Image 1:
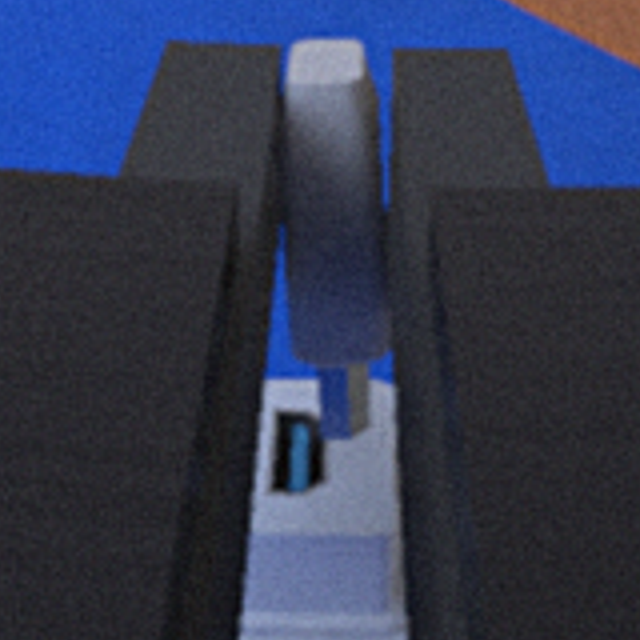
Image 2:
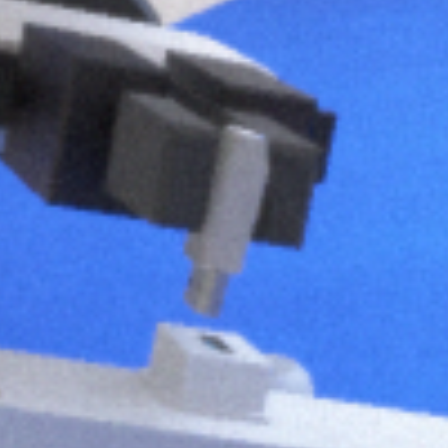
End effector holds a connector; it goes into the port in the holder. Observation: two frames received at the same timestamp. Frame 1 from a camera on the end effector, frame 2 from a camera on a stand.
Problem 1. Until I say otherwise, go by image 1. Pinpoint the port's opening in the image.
x=299, y=451

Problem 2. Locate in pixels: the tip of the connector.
x=346, y=401

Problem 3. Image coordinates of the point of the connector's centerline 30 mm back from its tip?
x=329, y=120

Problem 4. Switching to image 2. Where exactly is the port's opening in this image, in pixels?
x=214, y=343

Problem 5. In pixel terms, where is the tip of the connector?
x=199, y=309

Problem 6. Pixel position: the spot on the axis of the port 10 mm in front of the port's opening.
x=224, y=294

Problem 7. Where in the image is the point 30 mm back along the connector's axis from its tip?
x=238, y=161

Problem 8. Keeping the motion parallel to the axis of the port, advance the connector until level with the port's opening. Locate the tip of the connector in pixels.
x=192, y=339

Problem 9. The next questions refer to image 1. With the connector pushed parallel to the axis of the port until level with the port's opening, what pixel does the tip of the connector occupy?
x=346, y=453

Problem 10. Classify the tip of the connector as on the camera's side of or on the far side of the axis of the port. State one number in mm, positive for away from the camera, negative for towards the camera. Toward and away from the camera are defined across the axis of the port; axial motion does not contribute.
-0.3

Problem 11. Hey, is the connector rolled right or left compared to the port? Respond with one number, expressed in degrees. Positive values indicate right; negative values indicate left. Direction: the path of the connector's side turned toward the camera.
0.0

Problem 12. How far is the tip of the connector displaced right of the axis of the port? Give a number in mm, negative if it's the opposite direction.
4.5

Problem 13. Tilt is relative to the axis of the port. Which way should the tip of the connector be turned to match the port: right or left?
Left

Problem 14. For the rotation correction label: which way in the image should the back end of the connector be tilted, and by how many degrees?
Right, 3.5°
